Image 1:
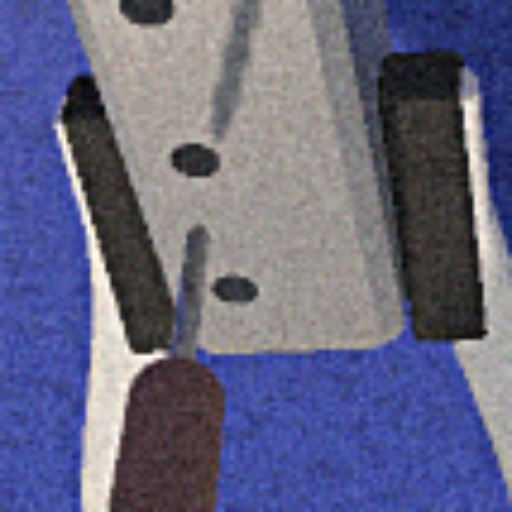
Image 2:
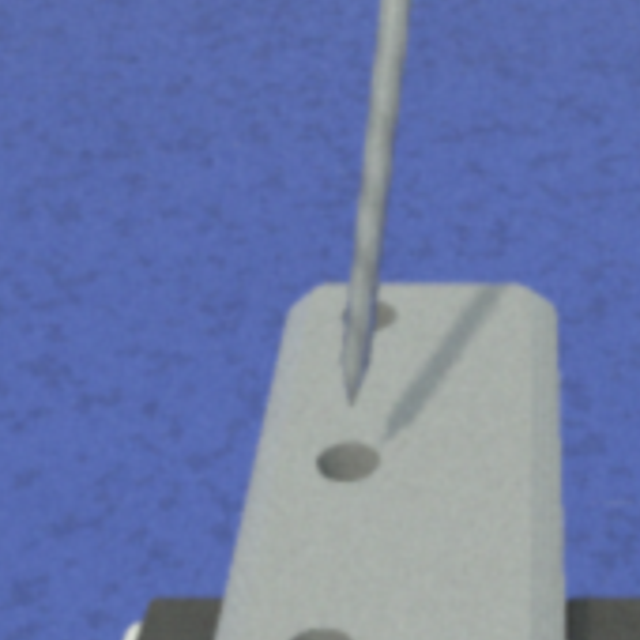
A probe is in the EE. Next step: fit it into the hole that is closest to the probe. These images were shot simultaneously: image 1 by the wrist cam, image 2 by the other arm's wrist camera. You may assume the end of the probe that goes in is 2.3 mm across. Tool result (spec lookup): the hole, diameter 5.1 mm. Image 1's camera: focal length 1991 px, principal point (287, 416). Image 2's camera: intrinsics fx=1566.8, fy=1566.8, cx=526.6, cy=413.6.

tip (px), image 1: (200, 224)
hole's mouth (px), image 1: (195, 161)
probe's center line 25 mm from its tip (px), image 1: (185, 337)
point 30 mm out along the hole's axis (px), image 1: (163, 415)
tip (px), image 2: (350, 406)
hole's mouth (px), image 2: (348, 461)
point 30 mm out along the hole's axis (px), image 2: (317, 114)
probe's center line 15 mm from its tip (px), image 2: (373, 208)
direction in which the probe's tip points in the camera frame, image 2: [-0.13, 0.98, 0.15]
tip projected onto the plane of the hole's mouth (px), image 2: (356, 475)
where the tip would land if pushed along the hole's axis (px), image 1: (206, 171)
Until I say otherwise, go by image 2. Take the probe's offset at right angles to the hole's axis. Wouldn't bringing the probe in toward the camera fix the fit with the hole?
No
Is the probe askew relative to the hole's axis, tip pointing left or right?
left
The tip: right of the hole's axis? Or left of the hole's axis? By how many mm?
right, 0.6 mm
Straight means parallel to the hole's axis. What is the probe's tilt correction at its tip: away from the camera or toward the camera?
The tip needs 27° away from the camera.
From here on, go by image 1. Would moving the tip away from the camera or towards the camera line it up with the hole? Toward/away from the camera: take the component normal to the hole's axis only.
towards
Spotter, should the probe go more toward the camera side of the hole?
Yes
